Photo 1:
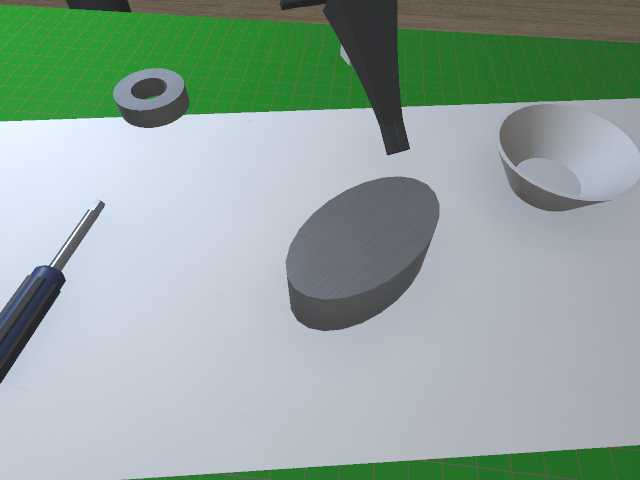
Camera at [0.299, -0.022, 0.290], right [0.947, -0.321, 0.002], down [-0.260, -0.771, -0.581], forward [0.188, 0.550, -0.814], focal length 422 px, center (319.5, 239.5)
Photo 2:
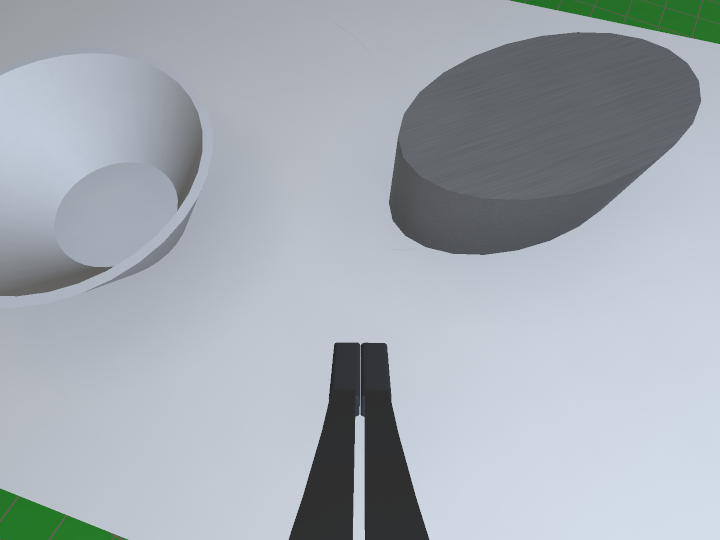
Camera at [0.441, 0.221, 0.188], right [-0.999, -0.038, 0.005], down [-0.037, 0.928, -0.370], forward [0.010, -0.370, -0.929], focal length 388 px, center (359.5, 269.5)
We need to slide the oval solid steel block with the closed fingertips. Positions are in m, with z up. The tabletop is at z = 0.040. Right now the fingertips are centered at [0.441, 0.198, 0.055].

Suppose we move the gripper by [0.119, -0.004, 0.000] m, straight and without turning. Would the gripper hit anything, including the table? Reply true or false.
false
